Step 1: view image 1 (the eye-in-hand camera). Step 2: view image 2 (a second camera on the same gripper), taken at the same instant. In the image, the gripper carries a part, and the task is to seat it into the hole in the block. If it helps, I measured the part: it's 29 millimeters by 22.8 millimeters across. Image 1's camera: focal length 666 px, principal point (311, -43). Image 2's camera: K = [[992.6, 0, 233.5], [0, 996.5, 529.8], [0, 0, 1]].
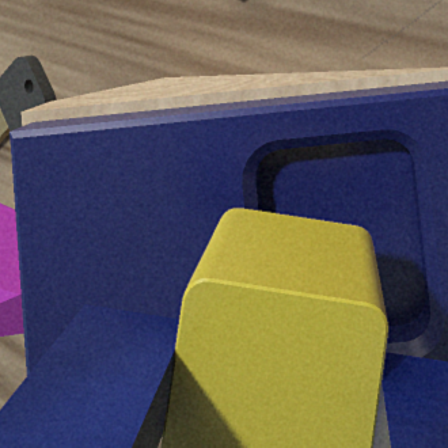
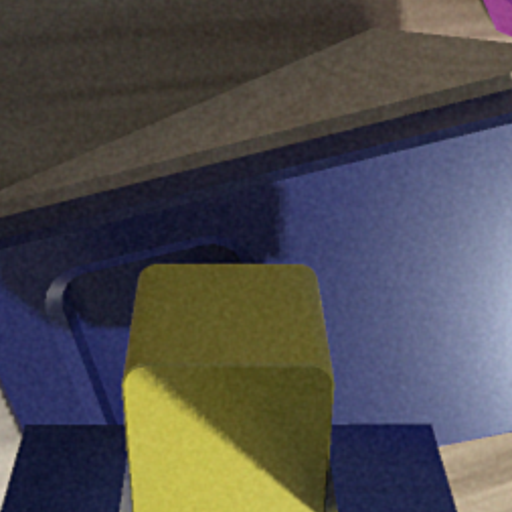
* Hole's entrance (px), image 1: (342, 249)
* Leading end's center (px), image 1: (284, 316)
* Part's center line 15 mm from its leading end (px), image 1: (276, 373)
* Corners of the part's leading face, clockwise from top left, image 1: (222, 204), (375, 228), (348, 431), (193, 406)
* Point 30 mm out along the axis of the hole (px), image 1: (347, 343)
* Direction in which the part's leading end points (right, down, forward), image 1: [0.03, 0.06, 1.00]
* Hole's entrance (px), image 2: (175, 368)
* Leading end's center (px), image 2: (228, 365)
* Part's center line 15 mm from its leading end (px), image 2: (228, 426)
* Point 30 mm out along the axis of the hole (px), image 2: (165, 490)
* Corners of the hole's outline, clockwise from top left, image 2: (50, 287), (236, 242), (286, 441), (122, 475)
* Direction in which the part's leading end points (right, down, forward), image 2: [-0.01, -0.63, 0.78]
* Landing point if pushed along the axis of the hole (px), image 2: (228, 326)
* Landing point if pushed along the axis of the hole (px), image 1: (289, 284)
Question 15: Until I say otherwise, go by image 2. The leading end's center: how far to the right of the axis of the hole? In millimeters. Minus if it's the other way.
7.5
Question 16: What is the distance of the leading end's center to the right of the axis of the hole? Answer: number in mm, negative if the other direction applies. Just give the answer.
7.5
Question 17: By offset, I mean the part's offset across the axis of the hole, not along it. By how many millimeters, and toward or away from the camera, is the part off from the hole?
7.2 mm toward the camera.
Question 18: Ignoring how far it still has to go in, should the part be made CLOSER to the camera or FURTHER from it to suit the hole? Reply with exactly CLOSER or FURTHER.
FURTHER
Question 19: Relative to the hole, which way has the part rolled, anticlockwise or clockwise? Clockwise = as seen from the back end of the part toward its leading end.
Clockwise
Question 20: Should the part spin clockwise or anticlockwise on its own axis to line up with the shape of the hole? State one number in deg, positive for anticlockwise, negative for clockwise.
14
